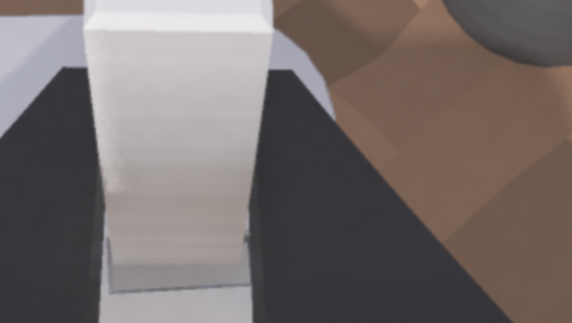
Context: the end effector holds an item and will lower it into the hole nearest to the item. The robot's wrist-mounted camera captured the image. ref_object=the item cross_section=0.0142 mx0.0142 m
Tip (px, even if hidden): (177, 208)
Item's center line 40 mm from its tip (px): (178, 25)
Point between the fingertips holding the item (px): (178, 99)
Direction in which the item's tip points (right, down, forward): [-0.08, 0.44, 0.90]
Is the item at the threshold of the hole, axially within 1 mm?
Yes
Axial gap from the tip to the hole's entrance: 1 mm
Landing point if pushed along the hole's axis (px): (176, 211)
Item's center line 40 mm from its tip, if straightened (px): (209, 68)
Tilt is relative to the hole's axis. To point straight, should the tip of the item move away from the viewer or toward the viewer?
away
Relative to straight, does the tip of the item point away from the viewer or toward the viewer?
toward
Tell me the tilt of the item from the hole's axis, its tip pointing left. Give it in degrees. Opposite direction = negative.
-5
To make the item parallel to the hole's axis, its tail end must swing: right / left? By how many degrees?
Right, 5 degrees
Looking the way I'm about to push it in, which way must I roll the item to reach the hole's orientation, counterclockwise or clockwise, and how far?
Counterclockwise, 4°.
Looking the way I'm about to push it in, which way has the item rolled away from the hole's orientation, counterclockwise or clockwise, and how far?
Clockwise, 4°.
